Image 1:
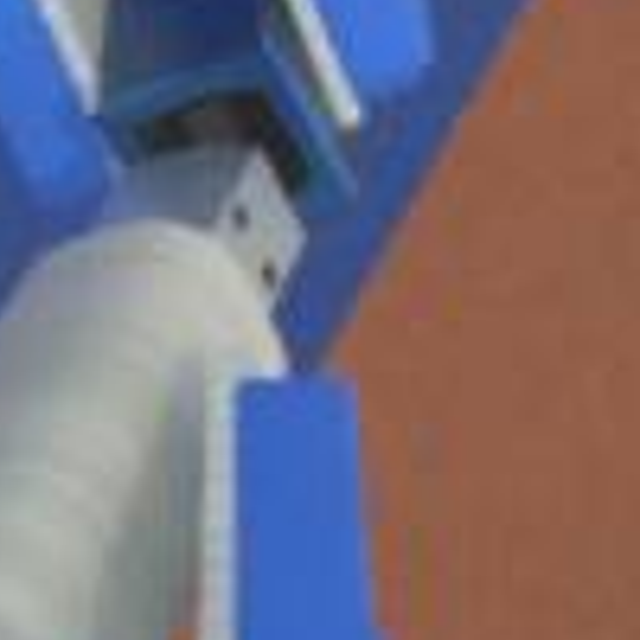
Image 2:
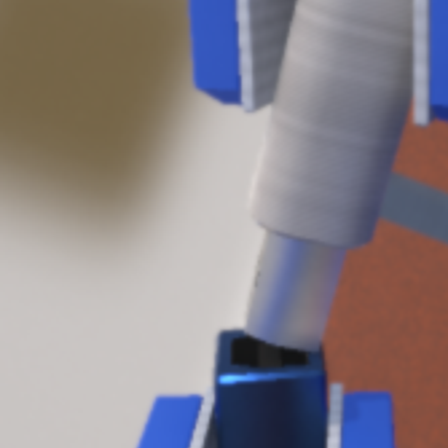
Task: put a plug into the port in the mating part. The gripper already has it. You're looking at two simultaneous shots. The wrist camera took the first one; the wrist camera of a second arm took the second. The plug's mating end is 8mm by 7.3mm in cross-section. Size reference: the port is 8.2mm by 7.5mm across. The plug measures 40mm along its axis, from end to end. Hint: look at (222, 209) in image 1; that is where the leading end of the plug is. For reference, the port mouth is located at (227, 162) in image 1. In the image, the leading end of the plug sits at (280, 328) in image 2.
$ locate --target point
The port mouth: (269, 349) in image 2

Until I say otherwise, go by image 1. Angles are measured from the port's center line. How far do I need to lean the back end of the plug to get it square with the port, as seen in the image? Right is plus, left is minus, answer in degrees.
16°

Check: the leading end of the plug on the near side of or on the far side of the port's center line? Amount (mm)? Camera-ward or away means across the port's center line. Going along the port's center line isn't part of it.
2.1 mm to the far side

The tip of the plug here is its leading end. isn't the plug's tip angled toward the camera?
yes
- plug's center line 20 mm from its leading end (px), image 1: (104, 428)
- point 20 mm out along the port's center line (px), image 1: (230, 360)
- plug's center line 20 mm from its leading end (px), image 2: (329, 143)
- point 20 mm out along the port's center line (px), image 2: (260, 152)
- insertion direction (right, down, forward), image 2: [0.02, 0.97, 0.24]
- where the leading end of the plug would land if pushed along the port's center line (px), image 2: (281, 340)
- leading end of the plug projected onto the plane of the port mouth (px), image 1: (222, 197)

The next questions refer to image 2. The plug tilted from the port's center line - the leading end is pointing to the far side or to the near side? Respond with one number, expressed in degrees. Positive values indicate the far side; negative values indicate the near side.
5

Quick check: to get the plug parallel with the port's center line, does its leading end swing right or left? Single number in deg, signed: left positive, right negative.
-15

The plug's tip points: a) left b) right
a
